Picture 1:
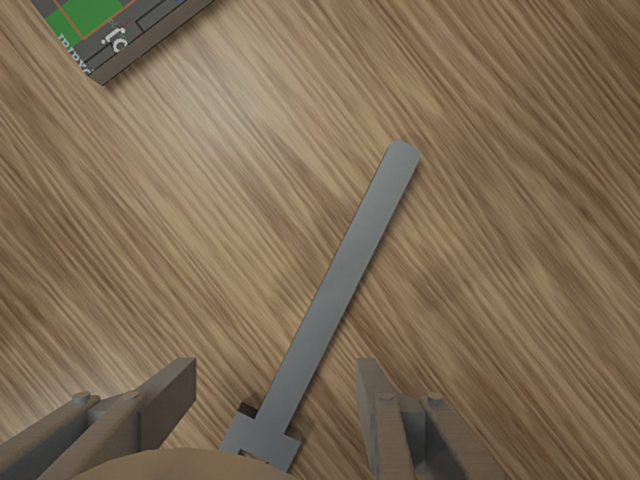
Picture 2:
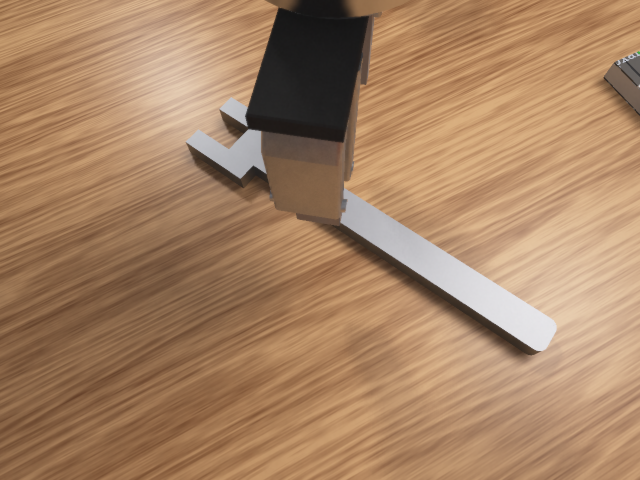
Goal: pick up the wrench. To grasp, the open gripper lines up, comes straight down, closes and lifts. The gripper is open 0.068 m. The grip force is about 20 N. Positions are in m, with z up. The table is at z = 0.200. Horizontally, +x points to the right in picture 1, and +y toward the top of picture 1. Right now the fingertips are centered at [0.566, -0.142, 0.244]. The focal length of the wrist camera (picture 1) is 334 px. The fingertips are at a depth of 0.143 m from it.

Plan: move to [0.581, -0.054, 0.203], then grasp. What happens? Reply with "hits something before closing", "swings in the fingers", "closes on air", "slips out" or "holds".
hits something before closing

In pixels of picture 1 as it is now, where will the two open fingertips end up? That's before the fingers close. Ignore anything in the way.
[250, 186] and [375, 186]

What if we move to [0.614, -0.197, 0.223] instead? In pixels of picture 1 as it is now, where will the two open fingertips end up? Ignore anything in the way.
[311, 471] and [450, 472]

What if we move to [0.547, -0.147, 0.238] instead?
[158, 384] and [311, 385]
